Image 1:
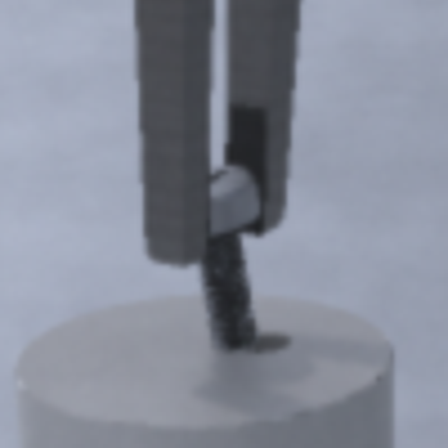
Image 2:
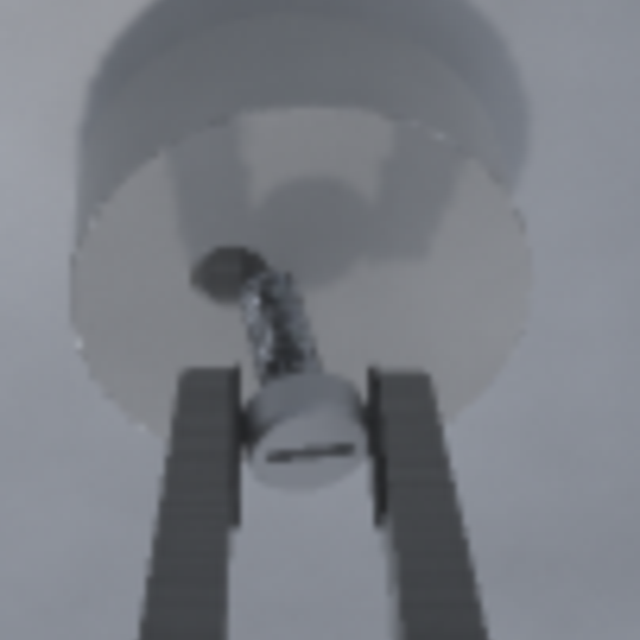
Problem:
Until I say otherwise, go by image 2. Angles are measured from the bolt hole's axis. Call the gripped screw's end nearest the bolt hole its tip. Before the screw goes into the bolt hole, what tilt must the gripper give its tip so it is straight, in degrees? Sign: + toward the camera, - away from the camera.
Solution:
-5°
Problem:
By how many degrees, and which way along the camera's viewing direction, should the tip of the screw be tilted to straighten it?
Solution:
5° away from the camera
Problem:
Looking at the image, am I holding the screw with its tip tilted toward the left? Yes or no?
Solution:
Yes
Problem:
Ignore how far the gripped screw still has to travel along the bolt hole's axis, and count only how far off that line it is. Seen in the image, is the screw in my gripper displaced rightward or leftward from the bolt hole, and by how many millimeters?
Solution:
Rightward, 5 mm
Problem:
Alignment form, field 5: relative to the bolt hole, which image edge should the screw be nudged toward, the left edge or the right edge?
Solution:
Left edge
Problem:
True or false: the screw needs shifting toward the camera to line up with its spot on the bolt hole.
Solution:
True
